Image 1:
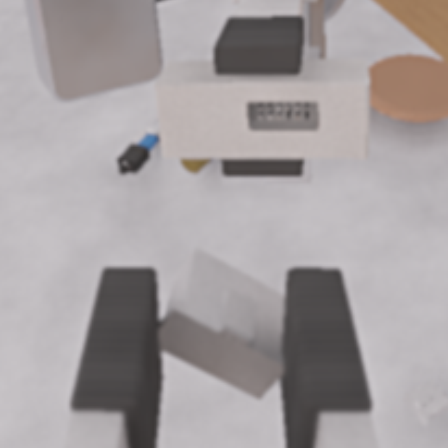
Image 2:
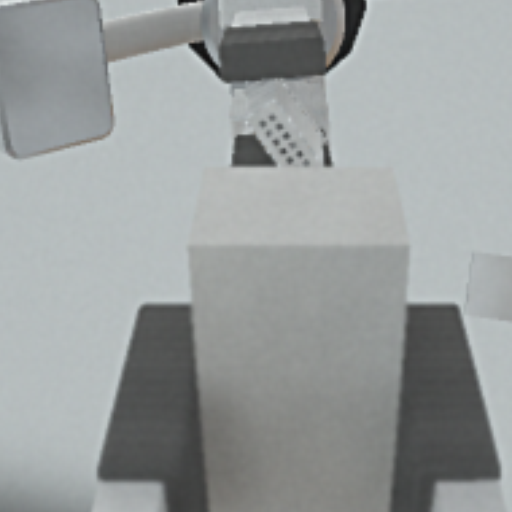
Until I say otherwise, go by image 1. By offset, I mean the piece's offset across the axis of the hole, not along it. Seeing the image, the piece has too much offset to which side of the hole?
The left
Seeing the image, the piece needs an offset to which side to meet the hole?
The right
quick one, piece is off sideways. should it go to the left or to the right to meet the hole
to the right
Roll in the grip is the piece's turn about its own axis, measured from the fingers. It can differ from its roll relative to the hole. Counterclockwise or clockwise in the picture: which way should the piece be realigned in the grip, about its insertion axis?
counterclockwise
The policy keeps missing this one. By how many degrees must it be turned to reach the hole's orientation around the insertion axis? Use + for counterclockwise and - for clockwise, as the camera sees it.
34°
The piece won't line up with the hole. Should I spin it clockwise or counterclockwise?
Spin it 34° counterclockwise.
